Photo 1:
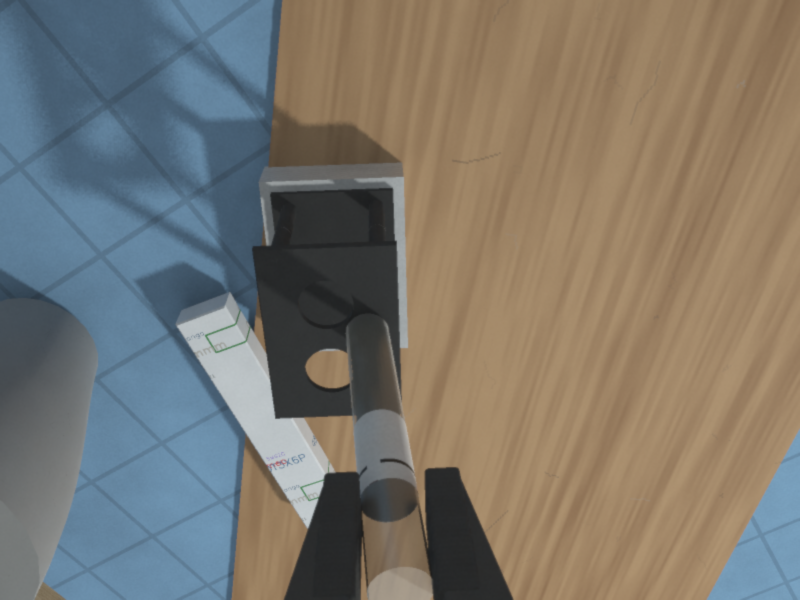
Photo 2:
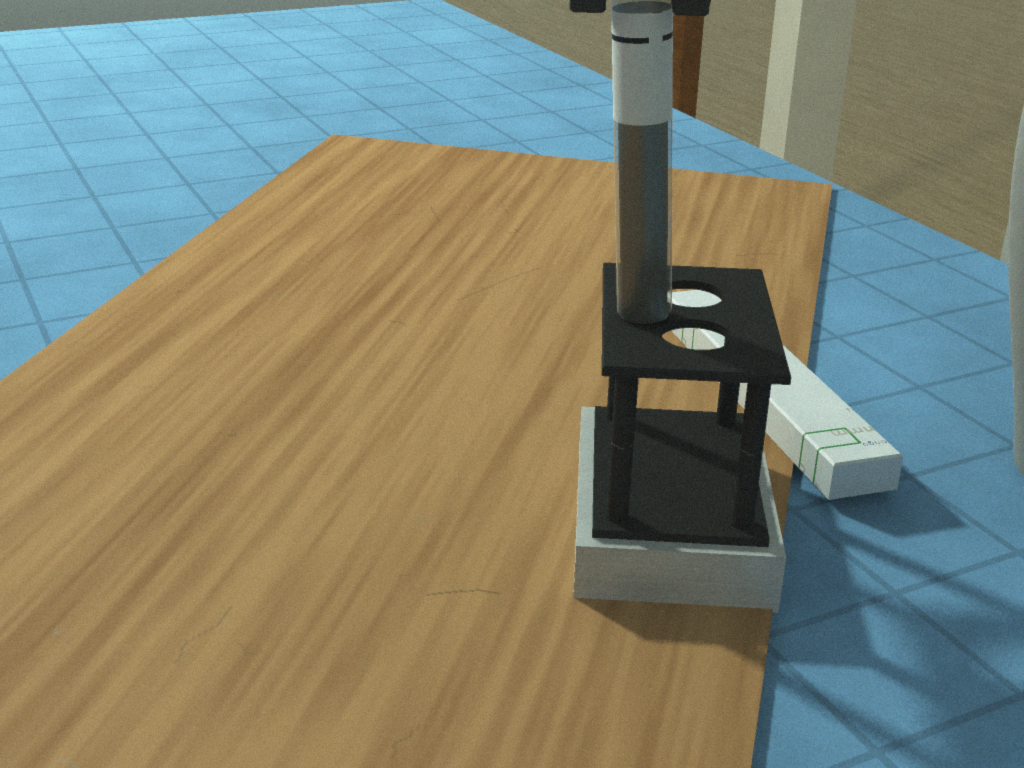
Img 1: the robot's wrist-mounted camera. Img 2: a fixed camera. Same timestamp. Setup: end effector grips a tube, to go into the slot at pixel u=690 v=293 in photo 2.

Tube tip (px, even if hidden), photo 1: [367, 330]
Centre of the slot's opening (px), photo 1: [331, 371]
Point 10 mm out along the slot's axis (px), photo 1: [329, 391]
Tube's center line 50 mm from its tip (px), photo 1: [381, 445]
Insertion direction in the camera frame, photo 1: [-0.03, -0.49, 0.87]
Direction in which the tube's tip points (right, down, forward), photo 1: [-0.11, -0.48, 0.87]
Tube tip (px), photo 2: [644, 313]
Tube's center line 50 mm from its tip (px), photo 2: [642, 92]
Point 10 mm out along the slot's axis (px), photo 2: [694, 253]
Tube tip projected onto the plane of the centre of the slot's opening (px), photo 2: [644, 315]
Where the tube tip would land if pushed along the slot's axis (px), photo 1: [367, 329]
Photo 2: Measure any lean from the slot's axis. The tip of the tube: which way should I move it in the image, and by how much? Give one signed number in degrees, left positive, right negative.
4°
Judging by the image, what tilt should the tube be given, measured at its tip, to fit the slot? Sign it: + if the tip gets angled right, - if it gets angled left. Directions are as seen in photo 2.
-4°
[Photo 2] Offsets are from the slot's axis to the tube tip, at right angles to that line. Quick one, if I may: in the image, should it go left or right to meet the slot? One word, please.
right
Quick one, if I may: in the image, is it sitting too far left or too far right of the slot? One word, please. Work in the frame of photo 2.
left
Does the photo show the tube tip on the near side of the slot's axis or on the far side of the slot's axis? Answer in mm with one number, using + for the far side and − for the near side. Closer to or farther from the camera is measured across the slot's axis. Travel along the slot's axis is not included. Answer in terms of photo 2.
-14.7
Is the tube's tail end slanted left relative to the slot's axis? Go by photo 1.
No
